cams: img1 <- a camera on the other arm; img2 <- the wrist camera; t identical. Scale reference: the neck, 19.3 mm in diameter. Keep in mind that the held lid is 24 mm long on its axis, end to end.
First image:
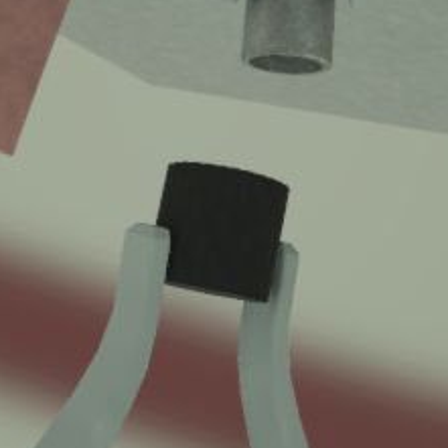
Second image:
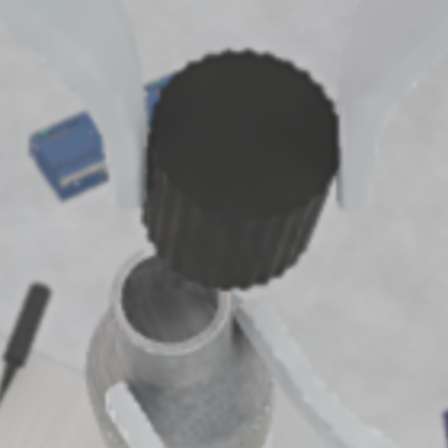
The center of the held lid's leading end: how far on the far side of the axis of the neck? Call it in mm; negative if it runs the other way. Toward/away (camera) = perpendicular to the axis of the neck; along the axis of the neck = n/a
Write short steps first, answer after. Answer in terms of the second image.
The second image: leading end at (228, 210), neck at (170, 297)
The first image: leading end at (228, 177), neck at (286, 64)
Let g be the gap along the axis, d the offset away from the second image's camera, and s the offset to the right in the second image
s ≈ 9.8 mm
In the second image it looks 11.3 mm out along the axis: 0.38 g + 0.92 d - 0.05 s = 11.3
In the first image it looks 23.9 mm out along the axis: 0.97 g + 0.21 d - 0.11 s = 23.9
Solving: g = 25.2 mm, d = 2.4 mm
Answer: 2.4
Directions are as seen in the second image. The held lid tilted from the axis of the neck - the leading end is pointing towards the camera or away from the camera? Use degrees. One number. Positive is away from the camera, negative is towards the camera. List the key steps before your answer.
Leading end at (228, 210)
20 mm back along its center line: (244, 145)
If it were straight, that would be at (225, 144)
The difference has a component of 1.7 px towards the camera
At about 6.75 px/mm, that's 1.7 / 6.75 = 0.3 mm
Its back end leans asin(0.3 / 20) = 1° that way, so its leading end points away from the camera
Answer: 1
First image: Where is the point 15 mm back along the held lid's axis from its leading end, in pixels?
(214, 249)
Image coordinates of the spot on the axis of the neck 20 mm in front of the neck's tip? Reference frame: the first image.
(278, 158)
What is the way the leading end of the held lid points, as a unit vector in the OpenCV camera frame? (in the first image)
[0.20, -0.95, 0.25]
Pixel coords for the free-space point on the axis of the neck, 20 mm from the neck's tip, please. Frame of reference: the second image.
(163, 245)
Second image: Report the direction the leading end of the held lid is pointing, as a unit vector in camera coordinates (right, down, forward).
[-0.01, 0.36, 0.93]
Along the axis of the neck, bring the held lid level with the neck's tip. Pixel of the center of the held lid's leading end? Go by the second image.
(230, 277)
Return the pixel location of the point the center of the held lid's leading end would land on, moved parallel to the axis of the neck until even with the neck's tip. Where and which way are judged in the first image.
(239, 58)
